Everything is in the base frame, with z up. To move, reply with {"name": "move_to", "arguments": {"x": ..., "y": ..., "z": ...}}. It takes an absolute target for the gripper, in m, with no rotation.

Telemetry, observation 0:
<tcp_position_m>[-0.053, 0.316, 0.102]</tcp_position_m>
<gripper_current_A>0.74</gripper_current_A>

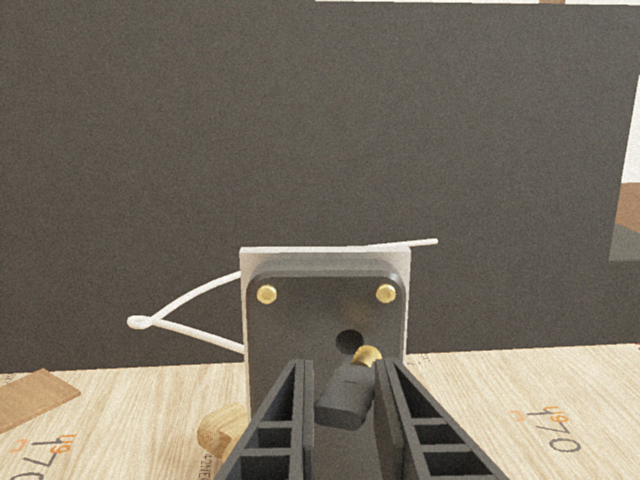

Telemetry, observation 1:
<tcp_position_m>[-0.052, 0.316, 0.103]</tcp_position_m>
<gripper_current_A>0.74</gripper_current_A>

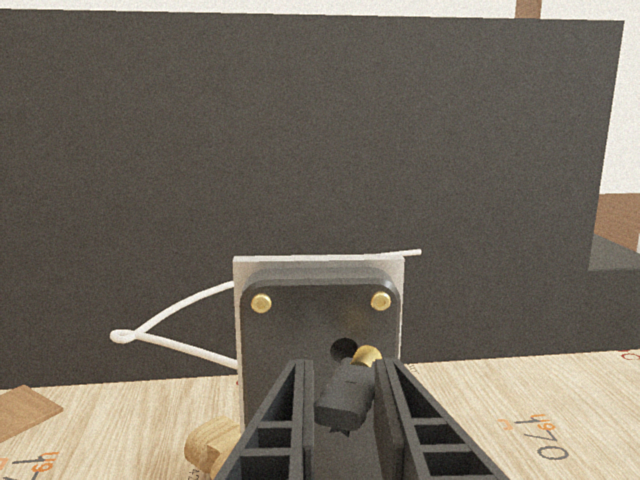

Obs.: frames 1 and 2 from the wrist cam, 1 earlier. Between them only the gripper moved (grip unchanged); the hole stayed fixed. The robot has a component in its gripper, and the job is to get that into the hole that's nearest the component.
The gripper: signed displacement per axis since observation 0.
[0.001, 0.000, 0.001]
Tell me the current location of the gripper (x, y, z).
[-0.052, 0.316, 0.103]
